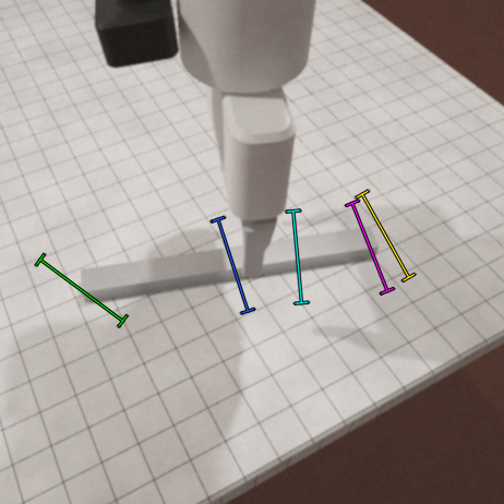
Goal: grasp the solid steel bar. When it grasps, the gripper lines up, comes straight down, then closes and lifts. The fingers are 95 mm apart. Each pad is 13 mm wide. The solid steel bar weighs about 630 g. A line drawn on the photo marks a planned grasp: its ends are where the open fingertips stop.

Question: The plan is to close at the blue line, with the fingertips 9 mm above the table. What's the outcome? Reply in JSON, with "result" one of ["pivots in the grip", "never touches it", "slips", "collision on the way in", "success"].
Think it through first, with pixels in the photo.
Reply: Open fingertips: (218, 219) and (247, 311)
Way in: clear.
The fingers overlap it by 7 mm from their tips.
Width at the pads: 22 mm
Once gripped, the pads press on it head-on.
Weight: about 630 g
Center of mass: (231, 263), 0 mm horizontally from the middle of where it's gripped
The pads can hold that.
Answer: {"result": "success"}
